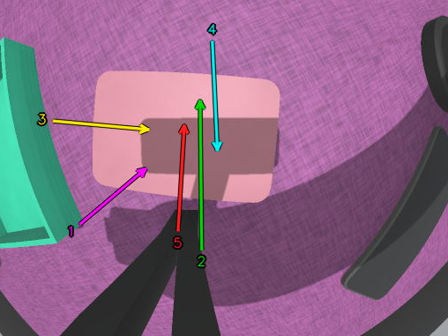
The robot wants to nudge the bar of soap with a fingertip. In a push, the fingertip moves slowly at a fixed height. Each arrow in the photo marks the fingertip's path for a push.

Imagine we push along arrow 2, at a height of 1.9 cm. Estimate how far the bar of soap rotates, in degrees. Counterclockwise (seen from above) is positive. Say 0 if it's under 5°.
25

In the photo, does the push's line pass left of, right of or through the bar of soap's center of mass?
Right of it

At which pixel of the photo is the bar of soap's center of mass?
(183, 134)

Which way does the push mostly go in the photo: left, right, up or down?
up

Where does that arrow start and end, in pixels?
From (201, 249) to (200, 101)
